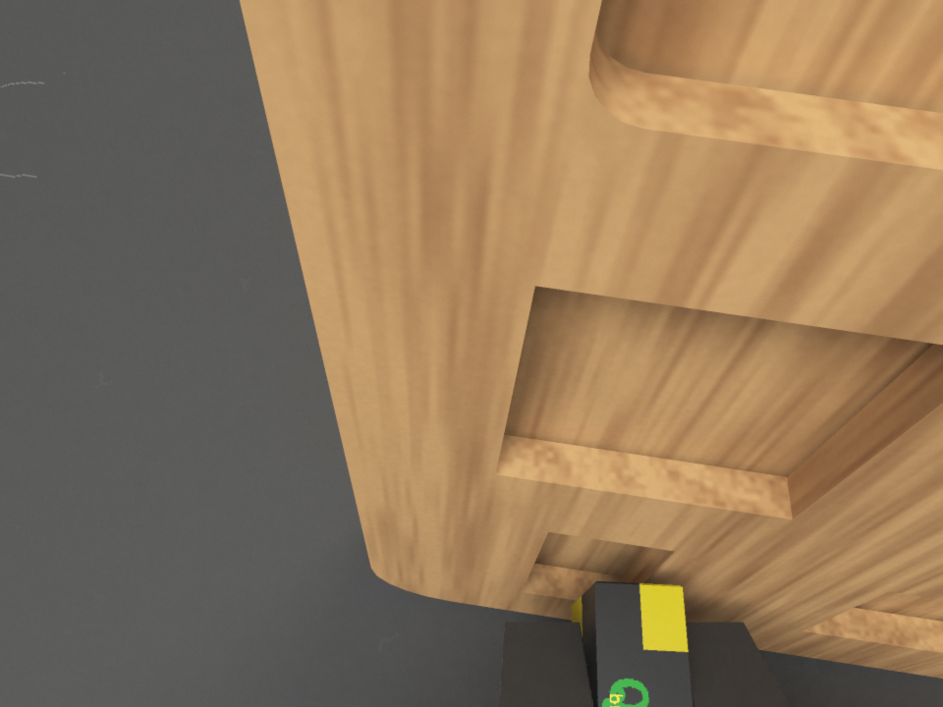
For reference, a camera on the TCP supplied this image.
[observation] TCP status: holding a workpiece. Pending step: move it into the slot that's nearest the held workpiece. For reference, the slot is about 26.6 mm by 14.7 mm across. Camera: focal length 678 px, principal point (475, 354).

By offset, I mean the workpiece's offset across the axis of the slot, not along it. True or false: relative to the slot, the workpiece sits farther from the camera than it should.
True
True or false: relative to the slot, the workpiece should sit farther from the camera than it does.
False
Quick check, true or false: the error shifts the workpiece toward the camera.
False
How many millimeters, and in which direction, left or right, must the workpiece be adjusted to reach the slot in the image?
4.2 mm, left
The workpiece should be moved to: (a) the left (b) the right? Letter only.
a
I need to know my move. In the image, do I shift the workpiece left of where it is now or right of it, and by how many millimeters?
Left of it, 4.2 mm
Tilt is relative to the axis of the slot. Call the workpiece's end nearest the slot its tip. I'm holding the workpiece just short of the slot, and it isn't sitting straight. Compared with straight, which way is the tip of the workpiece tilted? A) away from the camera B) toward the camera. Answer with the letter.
B
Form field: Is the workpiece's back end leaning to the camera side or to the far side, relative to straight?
The back end leans 8° to the far side.
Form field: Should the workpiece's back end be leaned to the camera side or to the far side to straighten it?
The back end should be leaned 8° to the camera side.
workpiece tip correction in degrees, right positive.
4
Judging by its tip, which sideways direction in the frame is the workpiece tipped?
Left
